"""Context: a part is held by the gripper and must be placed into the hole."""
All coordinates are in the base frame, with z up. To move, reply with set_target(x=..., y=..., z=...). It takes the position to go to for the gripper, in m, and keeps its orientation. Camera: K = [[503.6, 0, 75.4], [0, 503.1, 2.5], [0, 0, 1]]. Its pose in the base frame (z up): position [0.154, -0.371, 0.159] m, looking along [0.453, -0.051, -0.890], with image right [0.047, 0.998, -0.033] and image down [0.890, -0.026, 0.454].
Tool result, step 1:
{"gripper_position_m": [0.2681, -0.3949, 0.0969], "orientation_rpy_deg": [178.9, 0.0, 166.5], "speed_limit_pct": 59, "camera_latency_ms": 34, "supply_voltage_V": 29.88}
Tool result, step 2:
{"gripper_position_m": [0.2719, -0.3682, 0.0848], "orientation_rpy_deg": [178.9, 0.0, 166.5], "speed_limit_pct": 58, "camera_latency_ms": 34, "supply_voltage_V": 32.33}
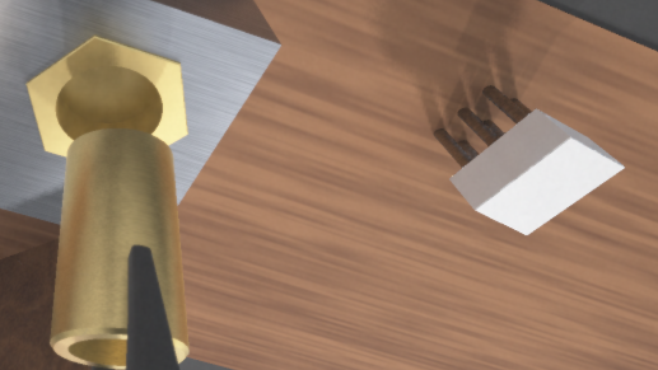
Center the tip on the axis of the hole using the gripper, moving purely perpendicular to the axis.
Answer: set_target(x=0.2667, y=-0.3708, z=0.0848)
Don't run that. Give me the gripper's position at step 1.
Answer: [0.2681, -0.3949, 0.0969]
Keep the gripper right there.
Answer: set_target(x=0.2719, y=-0.3682, z=0.0848)
